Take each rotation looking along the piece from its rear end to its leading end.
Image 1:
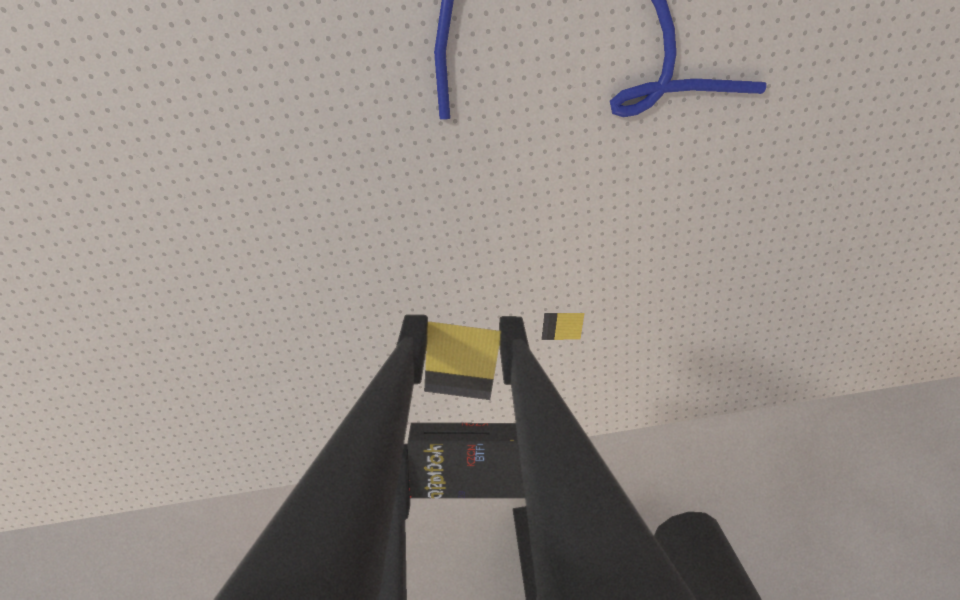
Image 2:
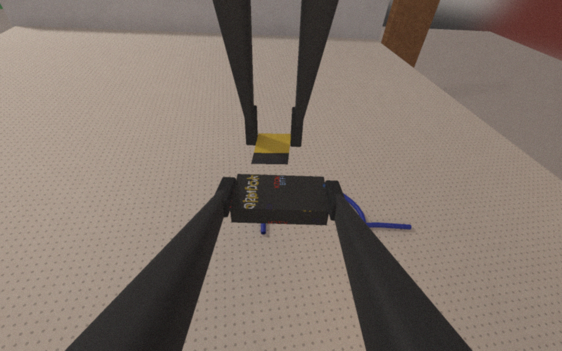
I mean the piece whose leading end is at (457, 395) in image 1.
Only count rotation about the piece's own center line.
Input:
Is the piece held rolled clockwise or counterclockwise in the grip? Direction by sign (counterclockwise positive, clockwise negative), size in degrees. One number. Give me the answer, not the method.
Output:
-6
